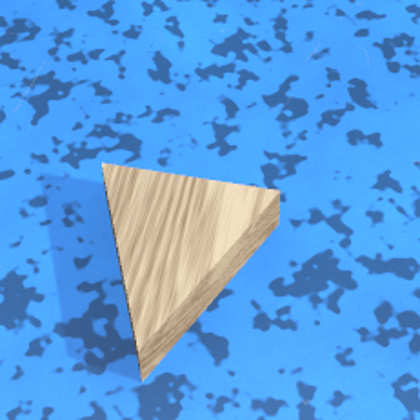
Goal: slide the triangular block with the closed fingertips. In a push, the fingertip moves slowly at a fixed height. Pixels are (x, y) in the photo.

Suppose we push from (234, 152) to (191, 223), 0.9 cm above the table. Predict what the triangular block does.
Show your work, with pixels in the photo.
In the photo, it goes mostly down.
The center of mass is at (175, 247).
The push's line passes through the center of mass.
Pushing down, through the center of mass, slides it with almost no turn.
Answer: It slides along with almost no turn.
